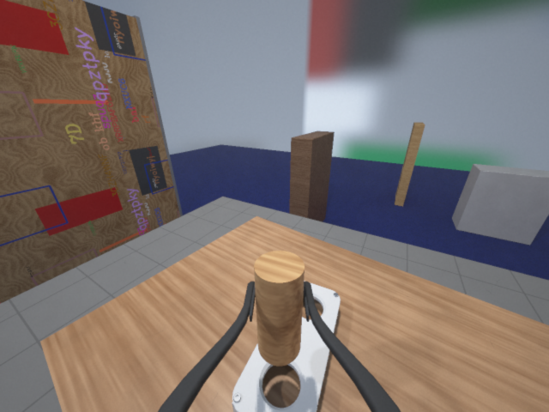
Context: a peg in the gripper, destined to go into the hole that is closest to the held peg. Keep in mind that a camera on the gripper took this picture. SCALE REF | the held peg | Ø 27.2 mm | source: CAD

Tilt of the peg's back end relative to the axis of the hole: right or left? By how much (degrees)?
0.0°
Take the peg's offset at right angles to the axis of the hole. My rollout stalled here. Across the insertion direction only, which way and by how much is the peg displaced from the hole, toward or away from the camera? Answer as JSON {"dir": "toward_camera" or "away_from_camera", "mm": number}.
{"dir": "away_from_camera", "mm": 2}
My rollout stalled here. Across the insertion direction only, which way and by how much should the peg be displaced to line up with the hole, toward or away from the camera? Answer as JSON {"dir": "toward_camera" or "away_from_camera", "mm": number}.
{"dir": "toward_camera", "mm": 2}
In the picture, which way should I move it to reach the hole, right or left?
right
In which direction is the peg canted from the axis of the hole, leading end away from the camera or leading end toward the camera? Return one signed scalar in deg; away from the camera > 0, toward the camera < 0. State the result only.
-4.6
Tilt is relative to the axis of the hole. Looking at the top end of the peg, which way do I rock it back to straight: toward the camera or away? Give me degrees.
Toward the camera, 4.6°
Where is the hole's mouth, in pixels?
(281, 380)
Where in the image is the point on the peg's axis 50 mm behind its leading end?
(279, 279)
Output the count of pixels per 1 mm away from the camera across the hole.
1.7
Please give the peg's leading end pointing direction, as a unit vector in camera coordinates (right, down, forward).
[0.00, 0.94, 0.34]
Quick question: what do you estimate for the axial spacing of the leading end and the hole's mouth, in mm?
39 mm
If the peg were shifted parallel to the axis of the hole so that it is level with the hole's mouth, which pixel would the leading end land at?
(279, 376)
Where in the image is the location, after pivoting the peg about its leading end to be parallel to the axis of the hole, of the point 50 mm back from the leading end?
(279, 284)
